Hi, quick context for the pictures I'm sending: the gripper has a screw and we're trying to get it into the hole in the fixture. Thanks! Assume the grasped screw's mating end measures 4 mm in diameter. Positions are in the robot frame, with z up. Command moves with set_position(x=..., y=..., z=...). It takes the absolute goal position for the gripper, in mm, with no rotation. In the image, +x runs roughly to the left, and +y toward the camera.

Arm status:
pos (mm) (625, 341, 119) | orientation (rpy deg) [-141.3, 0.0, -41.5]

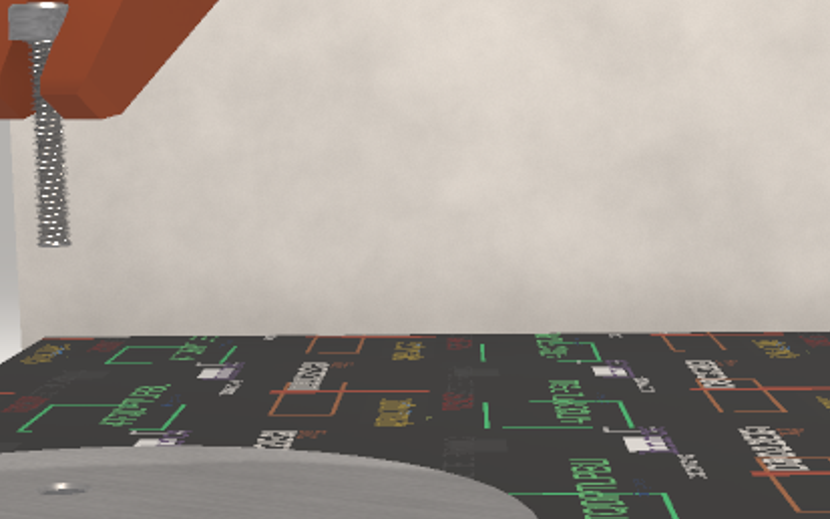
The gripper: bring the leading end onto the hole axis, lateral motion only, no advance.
set_position(x=625, y=341, z=119)
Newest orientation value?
[-141.3, 0.0, -41.5]
